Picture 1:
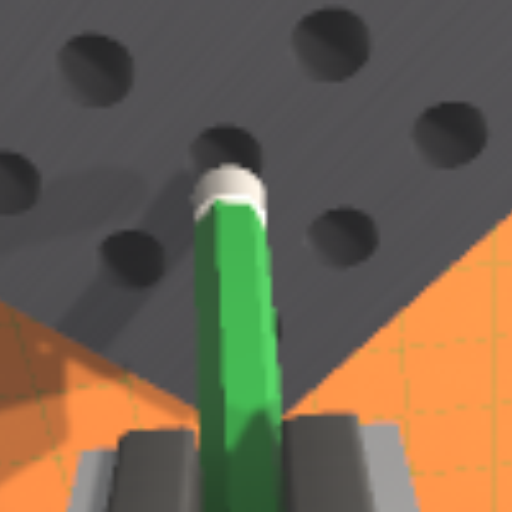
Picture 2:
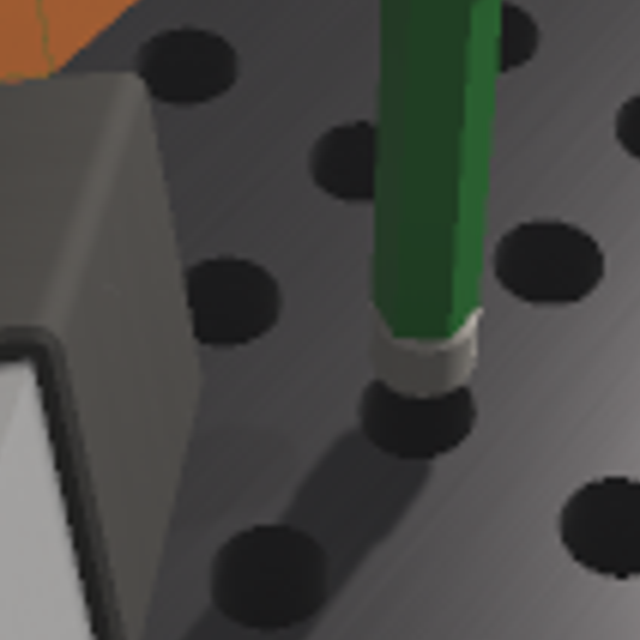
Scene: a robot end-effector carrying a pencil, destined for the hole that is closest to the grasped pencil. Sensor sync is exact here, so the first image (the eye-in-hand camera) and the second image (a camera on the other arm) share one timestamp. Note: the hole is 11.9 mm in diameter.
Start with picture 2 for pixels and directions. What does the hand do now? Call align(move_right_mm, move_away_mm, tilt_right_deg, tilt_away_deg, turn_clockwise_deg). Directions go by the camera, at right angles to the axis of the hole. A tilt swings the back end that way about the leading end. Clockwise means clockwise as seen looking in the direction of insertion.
align(-0.2, 0.2, 0, 0, 0)
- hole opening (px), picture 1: (225, 159)
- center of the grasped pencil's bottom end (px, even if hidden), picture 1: (228, 192)
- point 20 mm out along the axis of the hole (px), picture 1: (229, 238)
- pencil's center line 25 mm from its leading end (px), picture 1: (234, 298)
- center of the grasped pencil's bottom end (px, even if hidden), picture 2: (422, 361)
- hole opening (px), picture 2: (416, 411)
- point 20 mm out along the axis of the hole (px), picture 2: (423, 282)
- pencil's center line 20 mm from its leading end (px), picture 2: (429, 227)
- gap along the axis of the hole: 8.3 mm
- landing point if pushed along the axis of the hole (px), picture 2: (419, 413)
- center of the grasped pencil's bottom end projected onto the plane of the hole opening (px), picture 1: (226, 161)
